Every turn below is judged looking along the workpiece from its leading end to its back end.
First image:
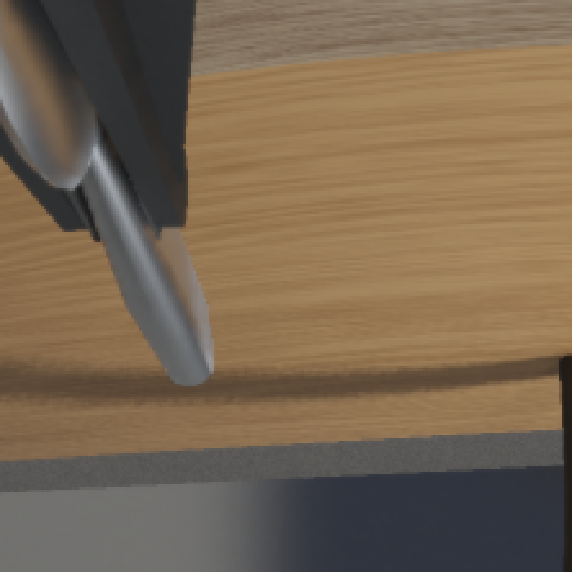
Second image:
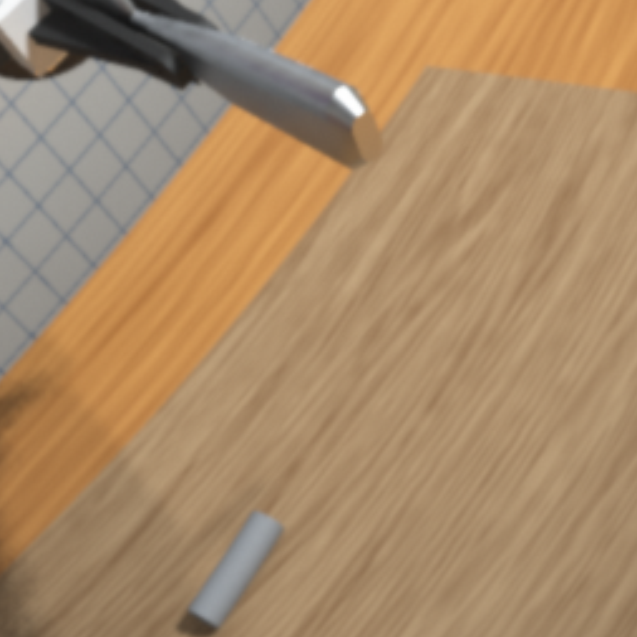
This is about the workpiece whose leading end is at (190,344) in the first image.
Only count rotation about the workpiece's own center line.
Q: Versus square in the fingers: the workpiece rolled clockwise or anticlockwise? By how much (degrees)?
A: 8° clockwise
